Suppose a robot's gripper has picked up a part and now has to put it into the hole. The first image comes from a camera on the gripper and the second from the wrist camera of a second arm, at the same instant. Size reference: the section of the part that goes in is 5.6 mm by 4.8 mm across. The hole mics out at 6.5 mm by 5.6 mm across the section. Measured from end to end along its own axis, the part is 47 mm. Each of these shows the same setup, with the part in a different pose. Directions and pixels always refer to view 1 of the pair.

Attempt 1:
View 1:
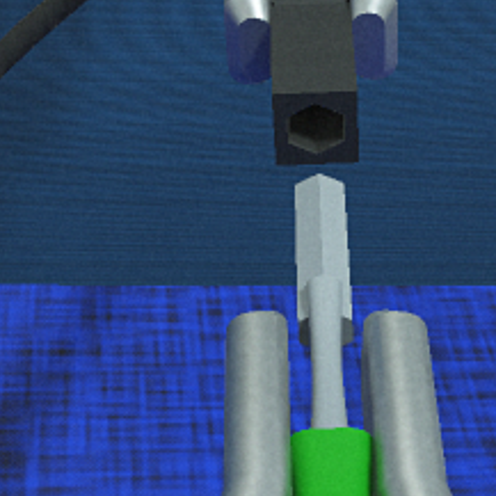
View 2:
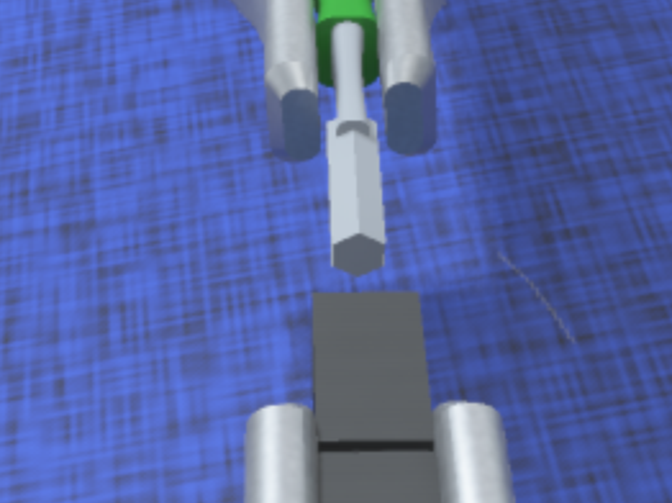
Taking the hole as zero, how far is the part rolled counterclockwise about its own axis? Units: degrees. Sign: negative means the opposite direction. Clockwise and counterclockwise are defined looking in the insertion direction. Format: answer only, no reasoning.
0.0
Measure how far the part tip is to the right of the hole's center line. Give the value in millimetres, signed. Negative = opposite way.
0.1
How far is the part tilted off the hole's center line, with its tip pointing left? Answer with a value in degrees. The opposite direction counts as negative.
-0.3
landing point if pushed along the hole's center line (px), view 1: [316, 128]
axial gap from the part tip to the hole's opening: 9.9 mm

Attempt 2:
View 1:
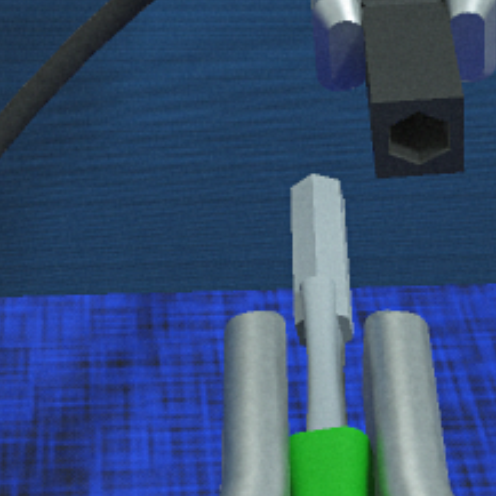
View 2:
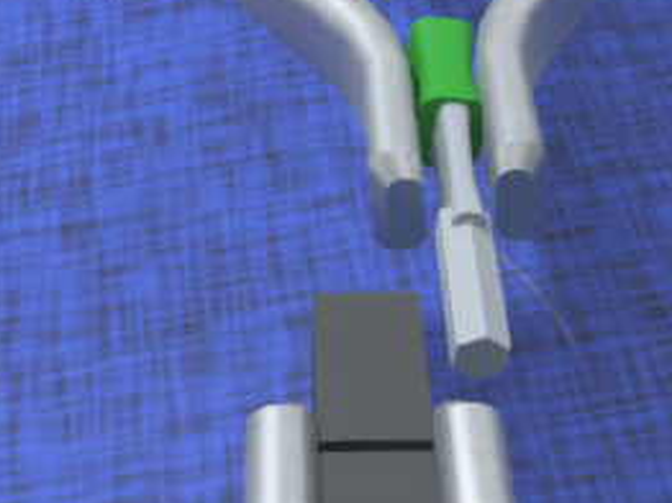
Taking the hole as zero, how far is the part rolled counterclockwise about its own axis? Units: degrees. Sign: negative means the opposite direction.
7.1
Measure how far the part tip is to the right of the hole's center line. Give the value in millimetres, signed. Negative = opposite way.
-10.5
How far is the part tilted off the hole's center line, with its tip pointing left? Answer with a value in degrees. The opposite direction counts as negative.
-0.3
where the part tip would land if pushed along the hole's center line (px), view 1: [316, 181]
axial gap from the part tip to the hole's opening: 1.7 mm

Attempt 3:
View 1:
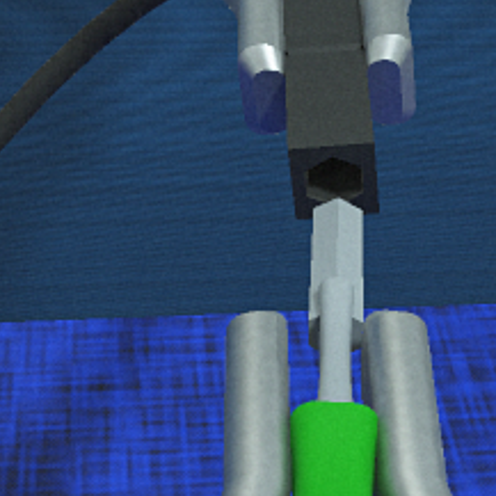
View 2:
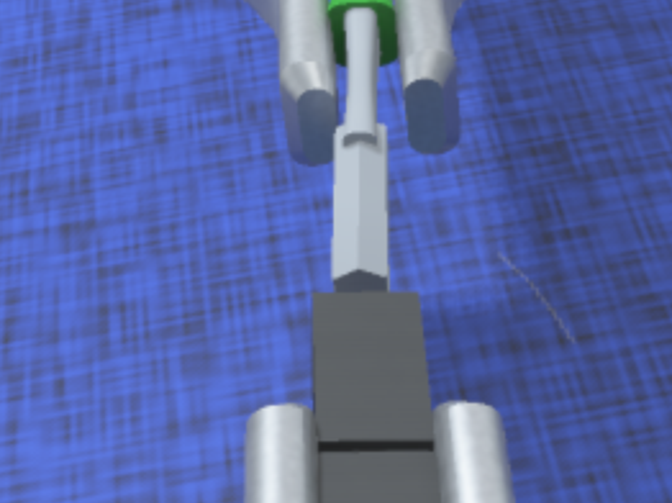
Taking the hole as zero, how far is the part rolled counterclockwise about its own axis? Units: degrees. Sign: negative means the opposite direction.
-6.2
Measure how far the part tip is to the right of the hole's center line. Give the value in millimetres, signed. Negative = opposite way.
0.0
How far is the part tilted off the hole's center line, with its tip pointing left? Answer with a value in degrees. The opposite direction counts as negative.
-2.9
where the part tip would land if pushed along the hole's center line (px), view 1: [334, 181]
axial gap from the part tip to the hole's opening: 5.7 mm
